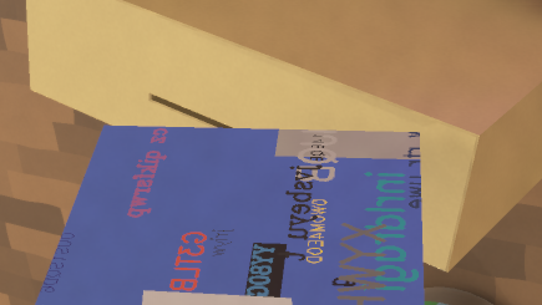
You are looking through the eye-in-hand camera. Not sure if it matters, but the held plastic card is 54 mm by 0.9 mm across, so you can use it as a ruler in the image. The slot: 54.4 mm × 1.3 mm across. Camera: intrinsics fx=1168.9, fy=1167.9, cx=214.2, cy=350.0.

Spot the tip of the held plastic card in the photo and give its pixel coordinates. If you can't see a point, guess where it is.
(259, 130)

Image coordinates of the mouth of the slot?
(262, 144)

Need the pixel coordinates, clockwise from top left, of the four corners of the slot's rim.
(154, 96), (383, 191), (382, 197), (154, 101)

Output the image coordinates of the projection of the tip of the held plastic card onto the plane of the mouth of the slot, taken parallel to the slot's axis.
(307, 97)

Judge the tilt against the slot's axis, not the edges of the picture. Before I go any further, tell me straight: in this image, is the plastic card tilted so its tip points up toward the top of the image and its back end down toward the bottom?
Yes

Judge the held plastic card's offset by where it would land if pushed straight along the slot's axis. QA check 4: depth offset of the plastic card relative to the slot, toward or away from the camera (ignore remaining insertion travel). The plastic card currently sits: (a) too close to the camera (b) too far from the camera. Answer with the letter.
a

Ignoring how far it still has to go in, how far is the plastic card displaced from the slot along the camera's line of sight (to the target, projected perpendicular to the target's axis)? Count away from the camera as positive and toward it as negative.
-15 mm

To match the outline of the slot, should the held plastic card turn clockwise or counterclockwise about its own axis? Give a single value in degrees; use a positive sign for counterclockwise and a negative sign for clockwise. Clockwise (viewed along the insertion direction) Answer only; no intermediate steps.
-6

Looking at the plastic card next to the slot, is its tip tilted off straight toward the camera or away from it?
Its tip is tilted off away from the camera.

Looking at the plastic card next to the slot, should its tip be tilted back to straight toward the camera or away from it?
Its tip should be tilted back toward the camera.

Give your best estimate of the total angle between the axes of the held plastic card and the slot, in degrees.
29
